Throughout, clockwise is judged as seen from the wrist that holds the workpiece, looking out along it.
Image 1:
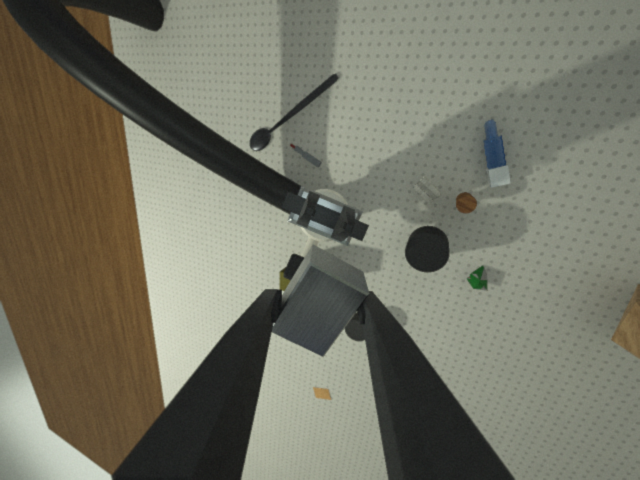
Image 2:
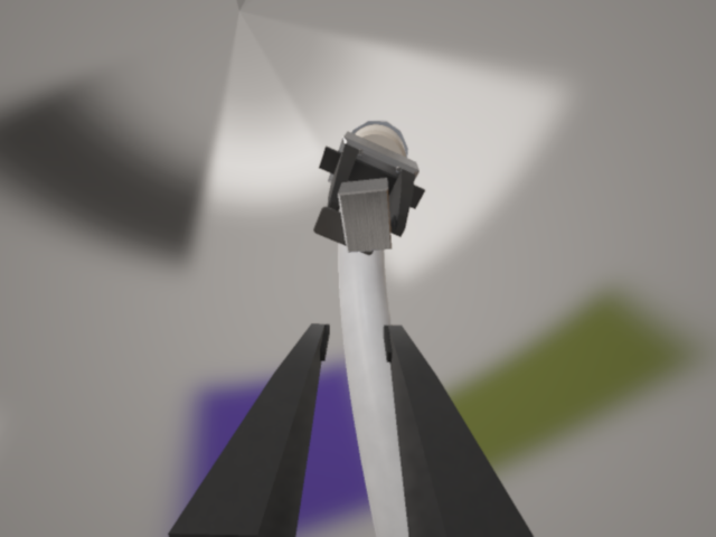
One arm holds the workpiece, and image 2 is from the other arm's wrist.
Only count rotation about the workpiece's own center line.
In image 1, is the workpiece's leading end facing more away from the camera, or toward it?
away
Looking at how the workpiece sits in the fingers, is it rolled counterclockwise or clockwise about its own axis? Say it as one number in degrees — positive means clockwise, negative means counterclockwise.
+29
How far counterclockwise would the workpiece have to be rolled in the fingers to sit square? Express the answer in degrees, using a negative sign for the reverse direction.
+29
